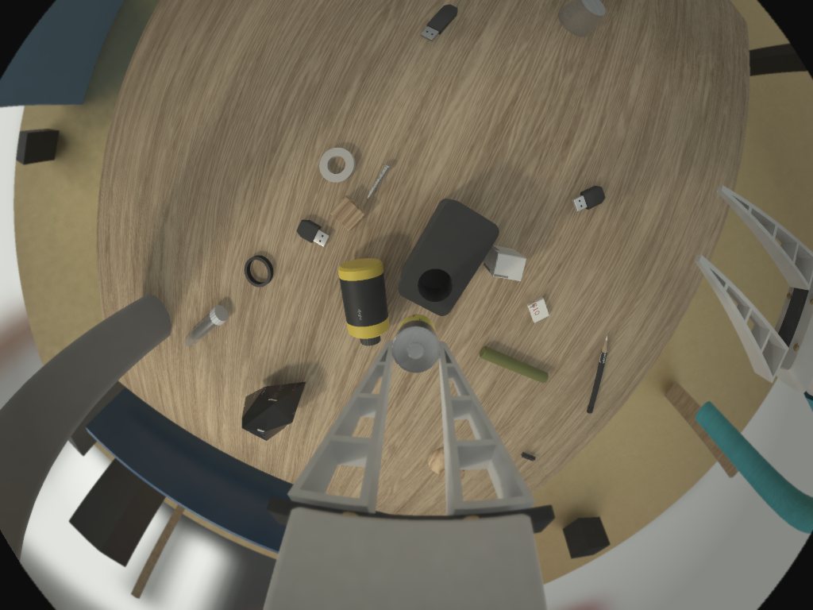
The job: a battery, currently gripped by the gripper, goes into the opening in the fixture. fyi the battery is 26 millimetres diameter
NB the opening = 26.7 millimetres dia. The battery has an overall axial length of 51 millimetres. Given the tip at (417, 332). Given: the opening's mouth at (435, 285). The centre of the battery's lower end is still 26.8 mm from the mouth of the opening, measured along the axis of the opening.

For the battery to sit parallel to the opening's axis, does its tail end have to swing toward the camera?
No
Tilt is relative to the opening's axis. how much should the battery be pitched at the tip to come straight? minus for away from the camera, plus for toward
+17°
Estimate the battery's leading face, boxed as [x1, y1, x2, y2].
[399, 314, 435, 349]
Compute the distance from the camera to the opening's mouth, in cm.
21.9 cm
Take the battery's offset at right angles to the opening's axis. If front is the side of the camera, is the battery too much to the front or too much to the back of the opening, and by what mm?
Too much to the back, 25 mm.
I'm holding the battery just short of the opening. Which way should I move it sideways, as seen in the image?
Right.
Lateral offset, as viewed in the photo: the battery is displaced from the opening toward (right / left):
Left
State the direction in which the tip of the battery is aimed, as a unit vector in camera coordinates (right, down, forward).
[0.05, -0.10, 0.99]
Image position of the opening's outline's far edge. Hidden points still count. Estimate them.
(436, 301)
